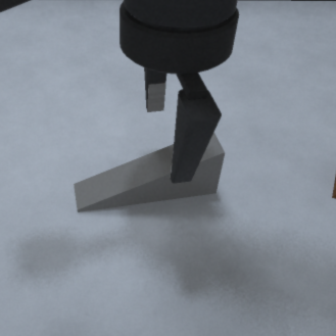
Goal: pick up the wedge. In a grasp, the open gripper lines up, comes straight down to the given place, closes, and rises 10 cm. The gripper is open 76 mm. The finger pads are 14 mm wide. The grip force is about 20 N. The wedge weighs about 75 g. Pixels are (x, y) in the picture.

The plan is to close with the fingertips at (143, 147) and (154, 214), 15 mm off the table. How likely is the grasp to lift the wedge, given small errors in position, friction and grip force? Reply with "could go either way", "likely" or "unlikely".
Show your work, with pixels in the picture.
Way in: clear.
The fingers overlap it by 14 mm from their tips.
Width at the pads: 30 mm
Once gripped, the pads press on it about 5° from head-on.
Weight: about 75 g
Center of mass: (165, 174), 14 mm horizontally from the middle of where it's gripped
The pads can hold that.
Answer: likely
